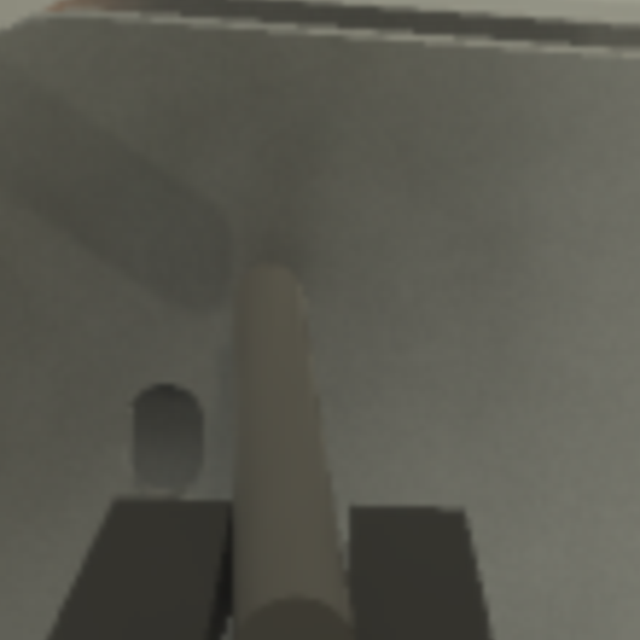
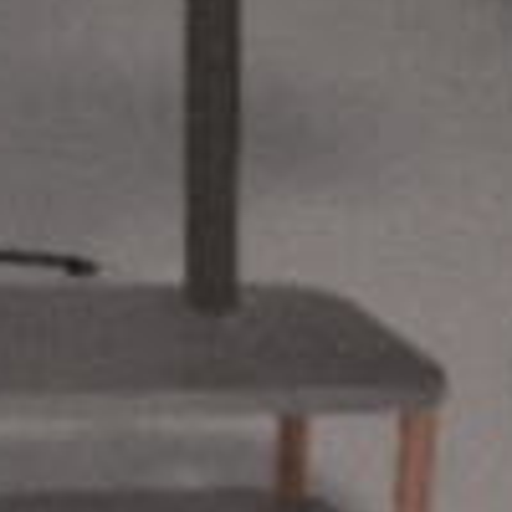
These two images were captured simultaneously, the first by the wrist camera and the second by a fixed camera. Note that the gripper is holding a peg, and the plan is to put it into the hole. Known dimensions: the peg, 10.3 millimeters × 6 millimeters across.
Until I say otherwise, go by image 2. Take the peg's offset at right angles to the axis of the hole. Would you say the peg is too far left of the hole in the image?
Yes
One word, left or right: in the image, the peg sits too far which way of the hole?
left
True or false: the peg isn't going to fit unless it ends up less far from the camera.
False
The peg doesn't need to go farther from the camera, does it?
Yes, it does.
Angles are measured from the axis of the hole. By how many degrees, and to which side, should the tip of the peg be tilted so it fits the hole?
3° to the left
